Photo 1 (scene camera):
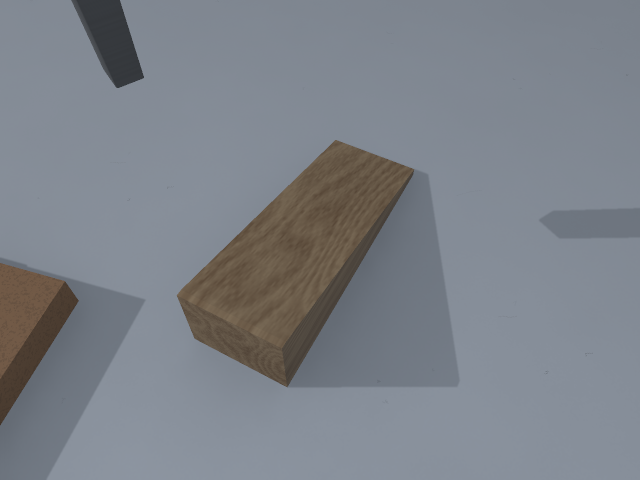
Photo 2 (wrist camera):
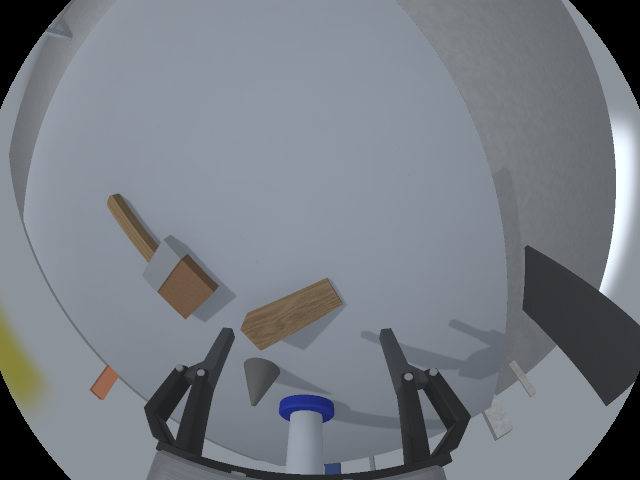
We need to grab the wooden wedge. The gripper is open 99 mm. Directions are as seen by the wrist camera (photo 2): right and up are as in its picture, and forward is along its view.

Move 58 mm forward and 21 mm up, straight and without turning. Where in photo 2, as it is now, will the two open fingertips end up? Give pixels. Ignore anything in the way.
(254, 286) and (363, 285)

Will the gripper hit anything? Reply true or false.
false

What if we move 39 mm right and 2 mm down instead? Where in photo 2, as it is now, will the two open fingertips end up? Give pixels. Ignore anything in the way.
(289, 340) and (430, 330)

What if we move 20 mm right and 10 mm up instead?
(259, 321) and (408, 317)
